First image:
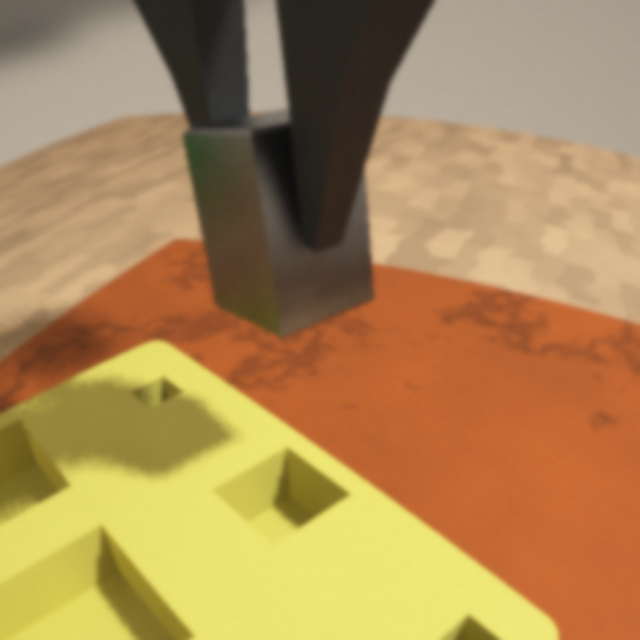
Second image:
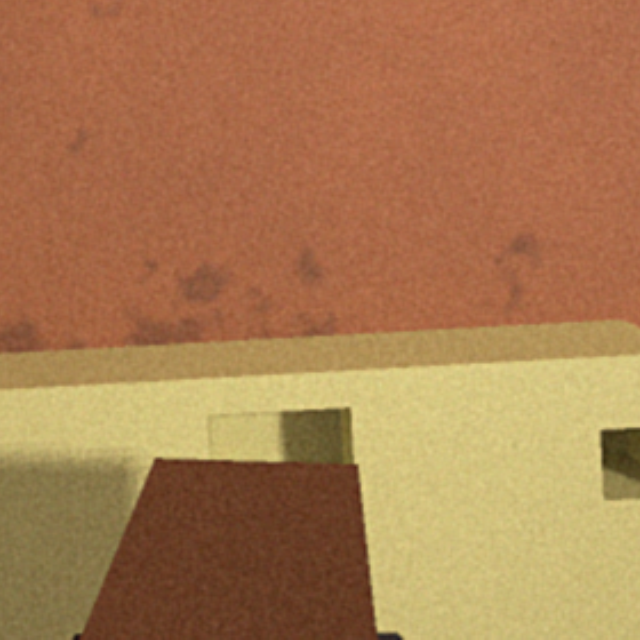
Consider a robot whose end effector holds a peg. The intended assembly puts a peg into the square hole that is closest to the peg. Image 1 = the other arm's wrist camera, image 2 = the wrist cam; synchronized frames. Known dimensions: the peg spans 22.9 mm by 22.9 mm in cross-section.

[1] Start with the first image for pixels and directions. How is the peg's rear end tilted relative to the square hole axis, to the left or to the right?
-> Left

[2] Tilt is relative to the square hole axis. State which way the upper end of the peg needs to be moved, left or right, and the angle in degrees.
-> Right, 4 degrees

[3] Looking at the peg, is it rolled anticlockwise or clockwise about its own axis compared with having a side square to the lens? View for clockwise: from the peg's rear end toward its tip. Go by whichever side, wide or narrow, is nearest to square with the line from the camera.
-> Anticlockwise

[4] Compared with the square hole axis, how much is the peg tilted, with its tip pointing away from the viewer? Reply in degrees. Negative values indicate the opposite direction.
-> -4

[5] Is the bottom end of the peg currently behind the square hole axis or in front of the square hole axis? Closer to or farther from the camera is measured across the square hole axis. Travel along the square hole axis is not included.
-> Behind

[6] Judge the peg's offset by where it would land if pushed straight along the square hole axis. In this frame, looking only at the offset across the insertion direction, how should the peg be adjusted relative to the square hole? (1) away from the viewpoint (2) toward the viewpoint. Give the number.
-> 2

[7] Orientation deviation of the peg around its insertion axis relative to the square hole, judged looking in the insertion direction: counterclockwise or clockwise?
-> clockwise

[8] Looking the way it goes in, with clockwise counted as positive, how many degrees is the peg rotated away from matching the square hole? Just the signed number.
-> +3
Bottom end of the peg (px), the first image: [293, 306]
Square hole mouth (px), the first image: [280, 492]
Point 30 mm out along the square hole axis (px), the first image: [272, 384]
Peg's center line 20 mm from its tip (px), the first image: [281, 211]
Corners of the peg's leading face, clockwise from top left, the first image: [222, 310], [302, 279], [368, 303], [283, 339]
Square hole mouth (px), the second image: [282, 482]
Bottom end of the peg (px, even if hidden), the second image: [256, 556]
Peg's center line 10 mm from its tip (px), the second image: [250, 608]
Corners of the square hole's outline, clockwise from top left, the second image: [206, 415], [351, 407], [358, 550], [214, 558]
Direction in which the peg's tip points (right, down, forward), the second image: [0.09, -0.04, 1.00]
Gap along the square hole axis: 42.2 mm
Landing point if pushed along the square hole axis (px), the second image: [250, 420]
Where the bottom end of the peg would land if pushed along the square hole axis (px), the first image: [301, 461]

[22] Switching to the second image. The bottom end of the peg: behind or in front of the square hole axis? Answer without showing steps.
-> In front

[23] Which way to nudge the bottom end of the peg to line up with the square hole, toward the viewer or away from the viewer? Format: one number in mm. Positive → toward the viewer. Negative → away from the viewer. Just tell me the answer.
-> -10.5
